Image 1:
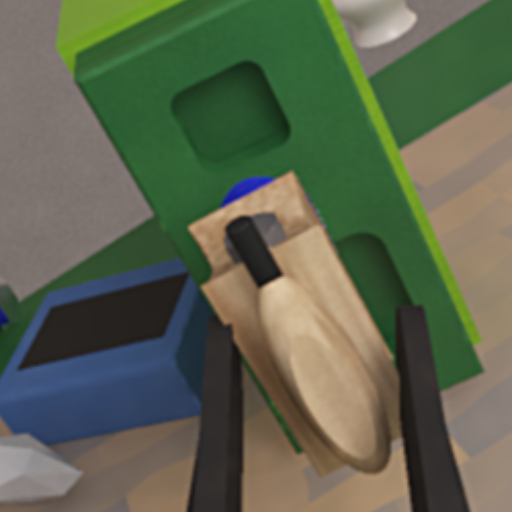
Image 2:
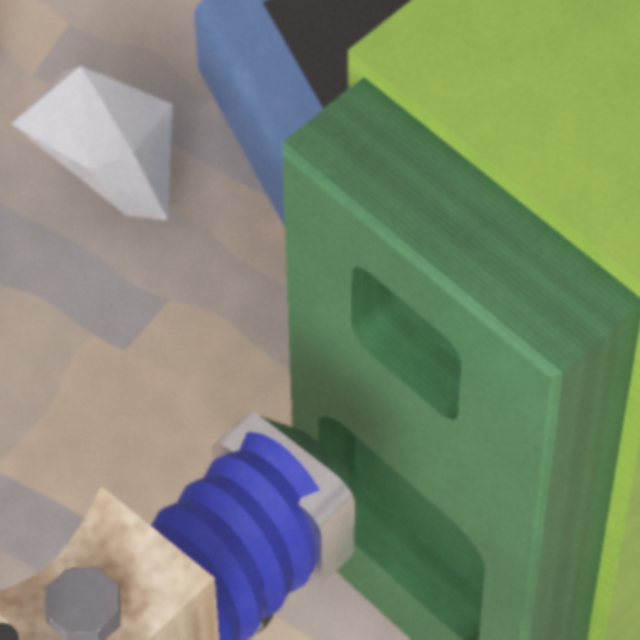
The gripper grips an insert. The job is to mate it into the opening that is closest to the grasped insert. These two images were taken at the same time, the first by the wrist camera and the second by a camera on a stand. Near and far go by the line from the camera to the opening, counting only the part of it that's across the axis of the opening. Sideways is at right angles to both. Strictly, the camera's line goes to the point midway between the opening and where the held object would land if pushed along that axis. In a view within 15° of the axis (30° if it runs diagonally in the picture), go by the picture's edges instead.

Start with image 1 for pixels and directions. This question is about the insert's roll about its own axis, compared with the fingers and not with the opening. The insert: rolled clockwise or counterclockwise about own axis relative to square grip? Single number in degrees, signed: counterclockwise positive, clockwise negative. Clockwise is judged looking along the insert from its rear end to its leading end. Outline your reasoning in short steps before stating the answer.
Across its leading end, its midline runs from (246, 233) to (287, 211)
Square in the fingers, that would run from (244, 225) to (290, 219)
So it's rolled about 23° counterclockwise
Final answer: 23

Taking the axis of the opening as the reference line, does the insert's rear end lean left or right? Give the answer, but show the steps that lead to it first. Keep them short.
Leading end at (267, 222)
50 mm back along its center line: (325, 375)
If it were straight, that would be at (310, 393)
The difference has a component of 18.7 px right
At about 7.37 px/mm, that's 18.7 / 7.37 = 2.5 mm
Its rear end leans asin(2.5 / 50) = 3° that way, so its leading end points left
Final answer: right

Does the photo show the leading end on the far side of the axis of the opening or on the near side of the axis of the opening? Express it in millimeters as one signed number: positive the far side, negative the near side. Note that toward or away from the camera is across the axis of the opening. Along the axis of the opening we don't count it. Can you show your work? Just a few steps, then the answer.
Image 1: leading end at (267, 222), opening at (231, 119)
Image 2: leading end at (322, 462), opening at (404, 343)
Let g be the gap along the axis, d the offset away from image 1's camera, and s the offset to the right in image 1
s ≈ 1.8 mm
In image 1 it looks 18.9 mm out along the axis: 0.39 g + 0.92 d - 0.01 s = 18.9
In image 2 it looks 16.8 mm out along the axis: 0.92 g + 0.38 d - 0.07 s = 16.8
Solving: g = 12.0 mm, d = 15.5 mm
Final answer: 15.5

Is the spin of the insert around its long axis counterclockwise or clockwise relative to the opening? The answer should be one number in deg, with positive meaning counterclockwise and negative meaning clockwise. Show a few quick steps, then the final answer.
Across its leading end, its midline runs from (246, 233) to (287, 211)
Matched to the opening, that would run from (246, 233) to (288, 212)
So it's rolled about 1° counterclockwise
Final answer: 1
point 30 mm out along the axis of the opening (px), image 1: (249, 194)
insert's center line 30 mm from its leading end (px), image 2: (147, 629)
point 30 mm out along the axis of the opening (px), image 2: (217, 504)
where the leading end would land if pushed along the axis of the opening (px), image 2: (392, 401)
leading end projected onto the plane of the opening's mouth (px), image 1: (259, 192)

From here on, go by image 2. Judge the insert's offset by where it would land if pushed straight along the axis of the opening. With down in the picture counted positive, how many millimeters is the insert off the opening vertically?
4.3 mm

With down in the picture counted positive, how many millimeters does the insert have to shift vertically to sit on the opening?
-4.3 mm

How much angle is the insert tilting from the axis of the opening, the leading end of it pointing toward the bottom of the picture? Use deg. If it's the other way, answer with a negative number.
-2
